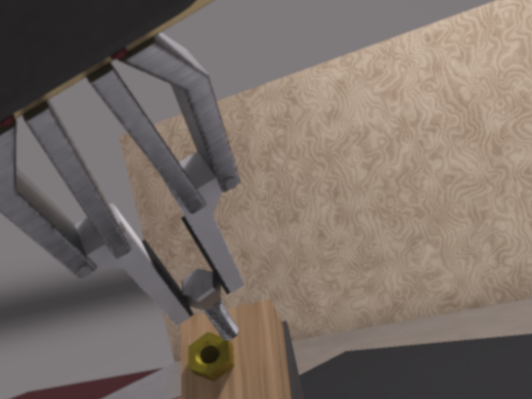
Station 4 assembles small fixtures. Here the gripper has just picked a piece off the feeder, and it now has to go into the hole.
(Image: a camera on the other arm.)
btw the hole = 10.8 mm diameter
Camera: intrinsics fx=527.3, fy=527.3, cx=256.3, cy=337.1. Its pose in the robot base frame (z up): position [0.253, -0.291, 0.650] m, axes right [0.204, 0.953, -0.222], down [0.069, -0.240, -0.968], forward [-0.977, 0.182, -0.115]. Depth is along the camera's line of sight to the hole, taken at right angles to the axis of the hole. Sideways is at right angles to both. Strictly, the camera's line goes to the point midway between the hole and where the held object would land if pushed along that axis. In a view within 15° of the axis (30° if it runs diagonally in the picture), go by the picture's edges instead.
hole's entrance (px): [208, 353]
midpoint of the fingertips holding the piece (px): [203, 291]
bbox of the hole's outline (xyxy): [198, 343, 218, 362]
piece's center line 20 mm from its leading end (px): [217, 312]
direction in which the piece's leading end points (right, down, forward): [0.26, 0.45, 0.85]
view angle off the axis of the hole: 34 deg
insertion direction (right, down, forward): [0.27, 0.46, 0.85]
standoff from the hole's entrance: 4.0 mm
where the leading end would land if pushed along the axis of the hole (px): [232, 335]
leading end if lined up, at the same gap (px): [205, 349]
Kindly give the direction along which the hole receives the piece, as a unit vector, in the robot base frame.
[-0.74, 0.30, -0.60]
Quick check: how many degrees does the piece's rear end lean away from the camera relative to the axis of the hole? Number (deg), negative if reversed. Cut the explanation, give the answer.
-1
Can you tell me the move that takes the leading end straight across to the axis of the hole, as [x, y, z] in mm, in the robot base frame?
[-1.1, -14.0, -5.7]
